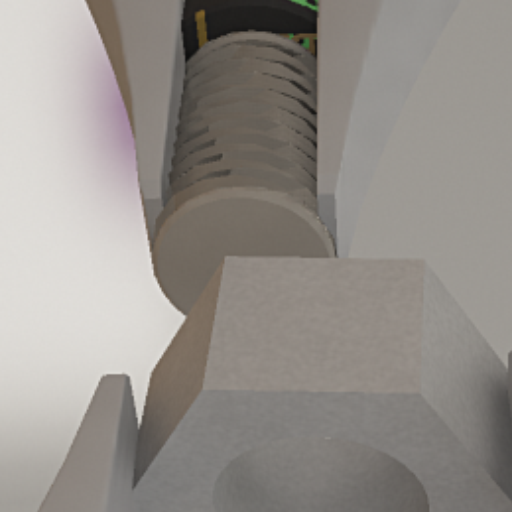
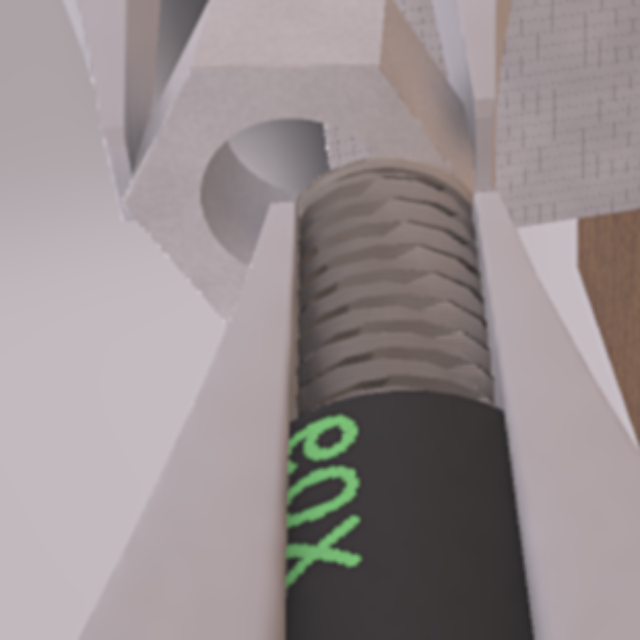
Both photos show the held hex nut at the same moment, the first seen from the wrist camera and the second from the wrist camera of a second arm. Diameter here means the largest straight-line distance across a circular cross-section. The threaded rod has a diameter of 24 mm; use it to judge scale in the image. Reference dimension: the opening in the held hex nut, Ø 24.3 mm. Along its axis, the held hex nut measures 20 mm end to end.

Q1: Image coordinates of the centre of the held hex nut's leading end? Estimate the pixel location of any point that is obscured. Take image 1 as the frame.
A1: (332, 373)
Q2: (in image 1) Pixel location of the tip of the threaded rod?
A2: (244, 269)
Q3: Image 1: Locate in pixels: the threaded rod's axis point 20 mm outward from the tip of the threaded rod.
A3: (236, 375)
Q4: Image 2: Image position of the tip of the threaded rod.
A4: (386, 232)
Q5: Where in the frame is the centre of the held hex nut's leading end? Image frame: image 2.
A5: (297, 202)
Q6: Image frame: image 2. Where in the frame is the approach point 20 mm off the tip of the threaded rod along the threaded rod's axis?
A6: (380, 132)
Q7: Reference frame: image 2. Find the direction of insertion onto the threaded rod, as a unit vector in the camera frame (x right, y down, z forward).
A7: [0.08, 0.65, -0.75]
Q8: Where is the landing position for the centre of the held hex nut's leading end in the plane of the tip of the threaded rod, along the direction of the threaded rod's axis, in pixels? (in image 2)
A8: (296, 274)
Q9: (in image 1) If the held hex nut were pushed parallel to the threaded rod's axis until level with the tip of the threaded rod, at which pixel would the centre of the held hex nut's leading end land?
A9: (332, 302)
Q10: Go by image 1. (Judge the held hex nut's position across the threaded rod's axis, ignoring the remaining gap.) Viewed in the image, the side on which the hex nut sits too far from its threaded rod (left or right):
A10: Right
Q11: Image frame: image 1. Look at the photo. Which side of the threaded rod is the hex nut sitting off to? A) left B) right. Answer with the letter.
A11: B
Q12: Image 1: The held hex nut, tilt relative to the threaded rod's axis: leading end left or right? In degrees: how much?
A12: right, 3°
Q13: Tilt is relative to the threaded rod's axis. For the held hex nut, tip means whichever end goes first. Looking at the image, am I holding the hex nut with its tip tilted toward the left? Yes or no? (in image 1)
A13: No
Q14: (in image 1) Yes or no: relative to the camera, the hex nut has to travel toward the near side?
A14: Yes
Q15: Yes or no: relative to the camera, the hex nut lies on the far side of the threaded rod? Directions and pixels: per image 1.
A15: Yes
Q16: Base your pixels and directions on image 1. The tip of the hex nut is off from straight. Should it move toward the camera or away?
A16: away
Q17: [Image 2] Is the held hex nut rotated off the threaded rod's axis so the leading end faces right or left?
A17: left
